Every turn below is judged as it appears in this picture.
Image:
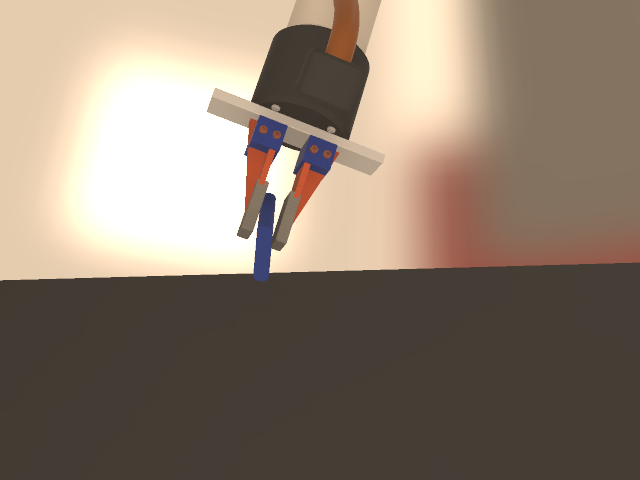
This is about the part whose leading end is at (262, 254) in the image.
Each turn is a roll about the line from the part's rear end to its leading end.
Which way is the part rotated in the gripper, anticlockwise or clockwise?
Anticlockwise
